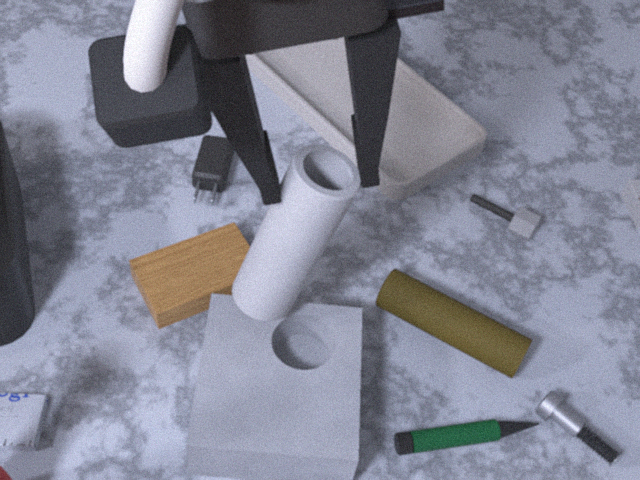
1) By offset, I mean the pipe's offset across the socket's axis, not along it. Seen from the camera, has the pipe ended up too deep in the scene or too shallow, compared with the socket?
Too deep
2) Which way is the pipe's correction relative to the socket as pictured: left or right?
Right
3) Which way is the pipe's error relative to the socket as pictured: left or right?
Left
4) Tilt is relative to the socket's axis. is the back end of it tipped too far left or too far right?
right
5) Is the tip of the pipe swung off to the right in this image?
No.
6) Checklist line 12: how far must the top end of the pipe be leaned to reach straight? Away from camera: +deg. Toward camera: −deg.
-2°
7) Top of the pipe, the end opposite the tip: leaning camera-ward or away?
Away
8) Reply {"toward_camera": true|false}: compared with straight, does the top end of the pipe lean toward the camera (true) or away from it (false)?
{"toward_camera": false}
